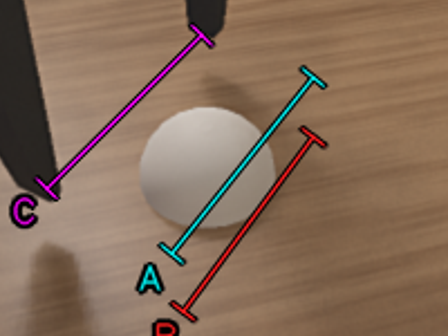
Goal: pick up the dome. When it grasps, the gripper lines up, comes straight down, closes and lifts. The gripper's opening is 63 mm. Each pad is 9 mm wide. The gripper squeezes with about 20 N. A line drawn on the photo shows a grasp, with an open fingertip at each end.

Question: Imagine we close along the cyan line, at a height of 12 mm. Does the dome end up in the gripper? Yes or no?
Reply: No
